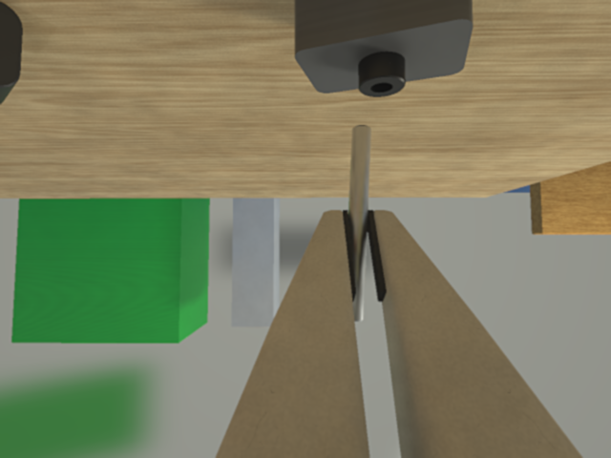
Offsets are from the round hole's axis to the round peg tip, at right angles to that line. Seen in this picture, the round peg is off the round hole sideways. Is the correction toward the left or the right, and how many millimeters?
Toward the right, 6.3 mm
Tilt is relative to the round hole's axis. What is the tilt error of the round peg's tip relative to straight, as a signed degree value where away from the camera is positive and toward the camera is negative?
+2°
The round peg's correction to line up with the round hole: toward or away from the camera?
Away
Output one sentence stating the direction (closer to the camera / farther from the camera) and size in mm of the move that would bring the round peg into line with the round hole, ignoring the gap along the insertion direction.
Move it 2.1 mm farther from the camera.
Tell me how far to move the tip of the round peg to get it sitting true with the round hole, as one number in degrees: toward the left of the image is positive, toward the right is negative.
3°
